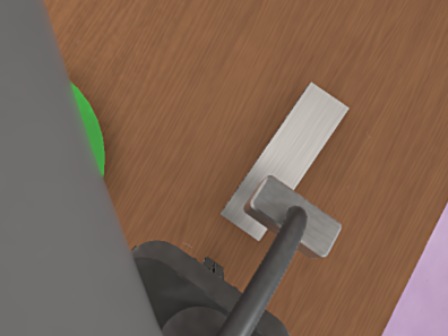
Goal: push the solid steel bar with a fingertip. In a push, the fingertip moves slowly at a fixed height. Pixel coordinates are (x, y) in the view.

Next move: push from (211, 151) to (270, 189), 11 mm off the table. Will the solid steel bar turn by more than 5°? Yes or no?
Yes

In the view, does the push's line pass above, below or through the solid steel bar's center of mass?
Below it

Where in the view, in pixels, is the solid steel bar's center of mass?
(284, 160)
